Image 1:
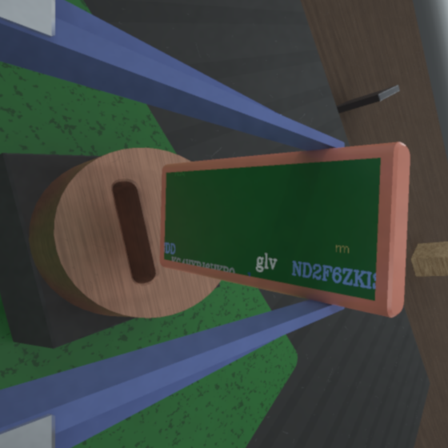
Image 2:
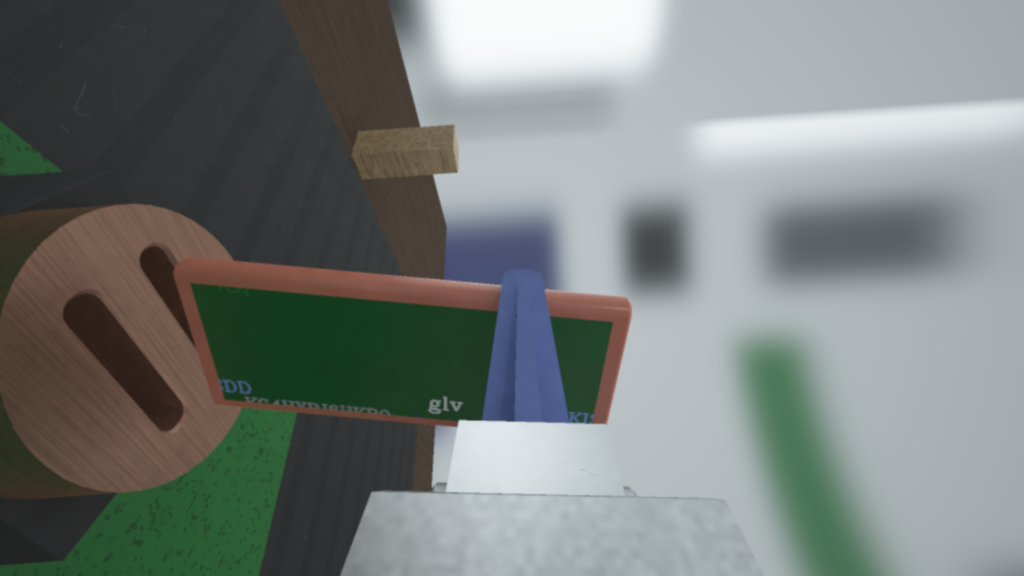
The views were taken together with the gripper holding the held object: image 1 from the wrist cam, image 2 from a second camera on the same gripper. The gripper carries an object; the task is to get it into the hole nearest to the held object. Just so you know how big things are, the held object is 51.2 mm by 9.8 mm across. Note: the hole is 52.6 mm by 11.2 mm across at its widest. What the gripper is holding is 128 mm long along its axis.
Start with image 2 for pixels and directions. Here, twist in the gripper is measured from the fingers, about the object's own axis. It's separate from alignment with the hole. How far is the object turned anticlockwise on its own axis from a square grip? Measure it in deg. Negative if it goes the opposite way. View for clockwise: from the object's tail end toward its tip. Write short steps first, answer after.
Across its tip, its midline runs from (182, 261) to (222, 397)
Square in the fingers, that would run from (182, 261) to (222, 397)
So it's rolled about 0°
Final answer: 0

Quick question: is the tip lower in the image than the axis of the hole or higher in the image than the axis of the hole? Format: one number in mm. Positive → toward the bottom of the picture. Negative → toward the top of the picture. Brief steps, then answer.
Tip at (204, 335), hole at (135, 368)
Gap along the axis ≈ 19.7 mm
Pushed straight in, it lands at (140, 340)
Its miss has a component of 27.7 px toward the top of the picture
Scale that way ≈ 3.27 px/mm
Offset = 27.7 / 3.27 = 8.5 mm
Final answer: -8.5

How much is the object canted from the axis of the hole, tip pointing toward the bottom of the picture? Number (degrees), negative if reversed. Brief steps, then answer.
Tip at (204, 335)
50 mm back along its center line: (364, 350)
If it were straight, that would be at (364, 324)
The difference has a component of 26.1 px toward the bottom of the picture
At about 3.23 px/mm, that's 26.1 / 3.23 = 8.1 mm
Its tail end leans asin(8.1 / 50) = 9° that way, so its tip points toward the top of the picture
Final answer: -9

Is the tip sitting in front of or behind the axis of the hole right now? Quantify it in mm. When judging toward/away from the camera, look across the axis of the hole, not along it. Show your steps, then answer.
Image 2: tip at (204, 335), hole at (135, 368)
Image 1: tip at (170, 216), hole at (136, 232)
Let g be the gap along the axis, d the offset away from image 2's camera, and s the offset downward in image 2
s ≈ -8.5 mm
In image 2 it looks 15.3 mm out along the axis: 0.73 g + 0.68 d + 0.02 s = 15.3
In image 1 it looks -5.5 mm across the axis (down is positive): 0.63 d + 0.78 s = -5.5
Solving: g = 19.5 mm, d = 1.8 mm
Final answer: 1.8 mm behind

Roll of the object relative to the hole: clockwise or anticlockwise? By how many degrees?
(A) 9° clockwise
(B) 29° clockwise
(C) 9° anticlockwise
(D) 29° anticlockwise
A

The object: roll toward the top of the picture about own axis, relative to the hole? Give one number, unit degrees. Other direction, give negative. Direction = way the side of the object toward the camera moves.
9
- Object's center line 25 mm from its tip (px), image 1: (199, 217)
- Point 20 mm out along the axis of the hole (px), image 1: (159, 229)
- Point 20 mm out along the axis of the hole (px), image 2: (201, 363)
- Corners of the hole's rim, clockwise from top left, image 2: (59, 310), (94, 286), (191, 409), (170, 437)
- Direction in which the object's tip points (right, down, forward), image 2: [-1.00, -0.09, 0.00]
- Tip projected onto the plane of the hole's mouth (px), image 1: (147, 220)
